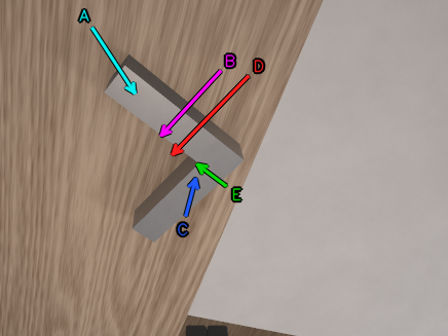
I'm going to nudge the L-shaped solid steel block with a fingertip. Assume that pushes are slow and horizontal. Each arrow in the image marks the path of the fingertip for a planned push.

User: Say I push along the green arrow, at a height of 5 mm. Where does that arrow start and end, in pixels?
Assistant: From (225, 185) to (197, 164)

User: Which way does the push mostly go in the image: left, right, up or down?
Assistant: left

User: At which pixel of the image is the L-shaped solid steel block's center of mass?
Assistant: (176, 155)

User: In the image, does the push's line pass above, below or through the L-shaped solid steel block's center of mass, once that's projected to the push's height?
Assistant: Through it

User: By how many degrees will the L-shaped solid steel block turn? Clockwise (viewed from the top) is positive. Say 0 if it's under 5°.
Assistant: 0
